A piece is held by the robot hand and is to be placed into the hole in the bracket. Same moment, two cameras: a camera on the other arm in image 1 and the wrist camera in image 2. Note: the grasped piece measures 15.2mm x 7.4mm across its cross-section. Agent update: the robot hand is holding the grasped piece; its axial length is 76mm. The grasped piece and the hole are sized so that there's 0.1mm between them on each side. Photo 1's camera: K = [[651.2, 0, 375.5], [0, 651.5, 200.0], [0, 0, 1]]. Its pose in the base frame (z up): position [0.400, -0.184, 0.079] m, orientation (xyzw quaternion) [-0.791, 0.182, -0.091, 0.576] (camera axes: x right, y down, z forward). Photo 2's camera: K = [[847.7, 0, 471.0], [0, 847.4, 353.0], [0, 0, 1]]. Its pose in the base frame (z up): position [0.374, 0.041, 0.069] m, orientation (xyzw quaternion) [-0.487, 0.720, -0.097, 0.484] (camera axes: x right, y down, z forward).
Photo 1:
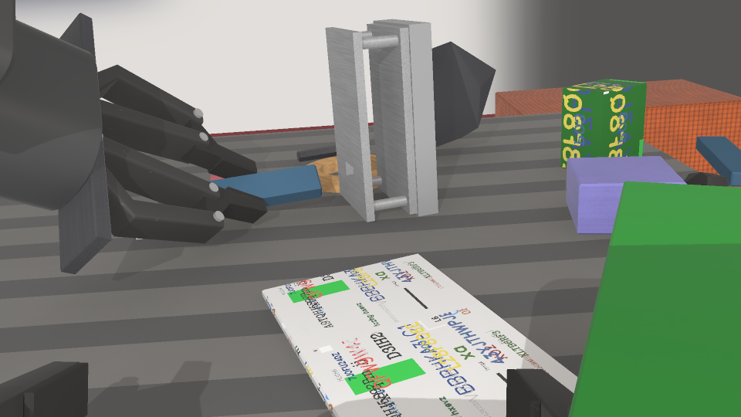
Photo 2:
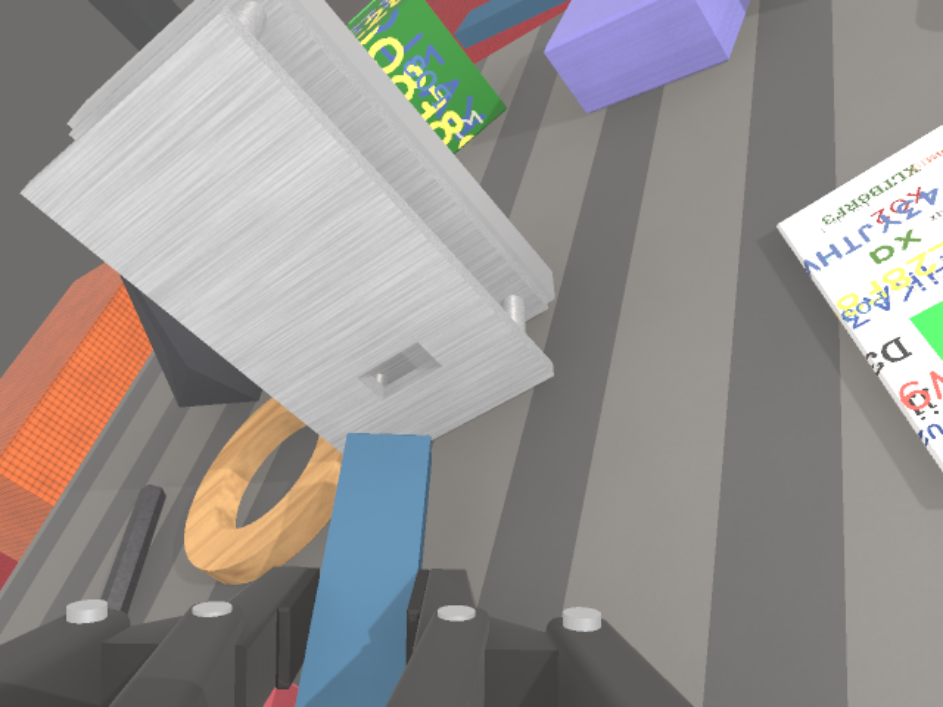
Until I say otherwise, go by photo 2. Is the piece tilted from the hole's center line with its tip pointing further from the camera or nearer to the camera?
Nearer
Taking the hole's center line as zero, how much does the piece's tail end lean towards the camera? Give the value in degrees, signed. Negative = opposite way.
-3
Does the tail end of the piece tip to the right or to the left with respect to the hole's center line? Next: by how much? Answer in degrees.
1 degree left
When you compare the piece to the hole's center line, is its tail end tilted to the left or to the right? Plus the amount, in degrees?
1 degree left
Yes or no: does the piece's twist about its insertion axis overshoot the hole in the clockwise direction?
Yes
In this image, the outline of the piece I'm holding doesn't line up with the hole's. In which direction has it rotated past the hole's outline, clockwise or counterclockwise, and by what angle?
Clockwise, 37°.
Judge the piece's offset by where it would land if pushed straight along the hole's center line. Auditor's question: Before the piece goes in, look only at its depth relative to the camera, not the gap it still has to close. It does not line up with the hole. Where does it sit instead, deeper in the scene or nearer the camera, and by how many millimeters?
Deeper in the scene, 4.2 mm
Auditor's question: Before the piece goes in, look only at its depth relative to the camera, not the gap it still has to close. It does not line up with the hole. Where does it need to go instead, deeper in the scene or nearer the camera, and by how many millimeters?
Nearer the camera, 4.2 mm
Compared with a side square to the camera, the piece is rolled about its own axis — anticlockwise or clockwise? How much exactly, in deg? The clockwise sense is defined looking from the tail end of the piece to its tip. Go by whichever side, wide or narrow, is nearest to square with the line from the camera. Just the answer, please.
9 degrees anticlockwise
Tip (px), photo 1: (318, 180)
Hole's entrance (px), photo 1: (350, 171)
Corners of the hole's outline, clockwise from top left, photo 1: (345, 160), (353, 168), (355, 183), (346, 175)
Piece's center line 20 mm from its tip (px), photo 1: (278, 187)
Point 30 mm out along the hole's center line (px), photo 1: (290, 180)
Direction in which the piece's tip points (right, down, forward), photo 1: [0.96, -0.17, 0.22]
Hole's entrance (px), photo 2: (399, 372)
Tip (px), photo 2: (390, 444)
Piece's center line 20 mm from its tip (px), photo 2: (377, 534)
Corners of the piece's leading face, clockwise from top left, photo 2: (352, 432), (426, 435), (427, 455), (355, 453)
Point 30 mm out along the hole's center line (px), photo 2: (385, 490)
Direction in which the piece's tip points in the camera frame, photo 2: [0.04, -0.68, 0.73]
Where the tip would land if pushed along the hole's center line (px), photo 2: (397, 387)
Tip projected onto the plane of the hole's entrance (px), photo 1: (348, 175)
